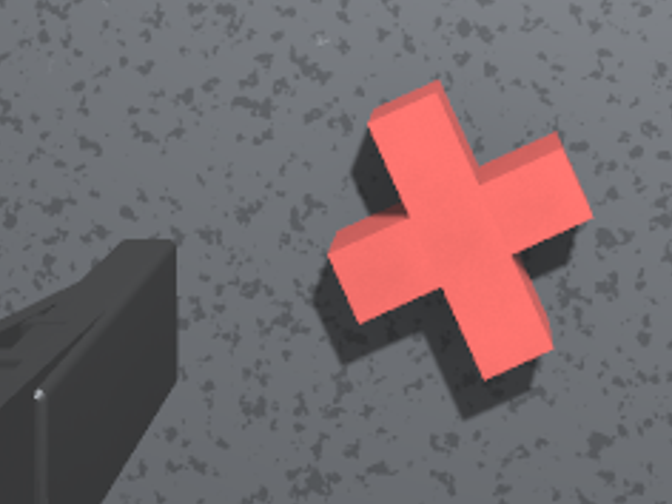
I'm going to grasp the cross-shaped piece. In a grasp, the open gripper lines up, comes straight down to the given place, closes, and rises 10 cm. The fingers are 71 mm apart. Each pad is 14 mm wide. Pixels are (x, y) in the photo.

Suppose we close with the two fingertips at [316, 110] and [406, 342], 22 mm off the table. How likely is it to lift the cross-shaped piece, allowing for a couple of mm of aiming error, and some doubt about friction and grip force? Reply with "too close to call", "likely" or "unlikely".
too close to call
